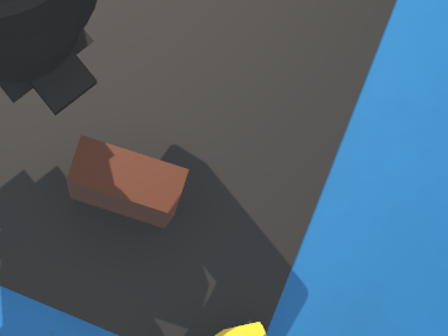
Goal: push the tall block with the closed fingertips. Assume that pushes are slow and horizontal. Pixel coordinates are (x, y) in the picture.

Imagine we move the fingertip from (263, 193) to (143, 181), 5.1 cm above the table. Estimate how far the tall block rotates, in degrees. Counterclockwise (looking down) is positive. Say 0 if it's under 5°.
0
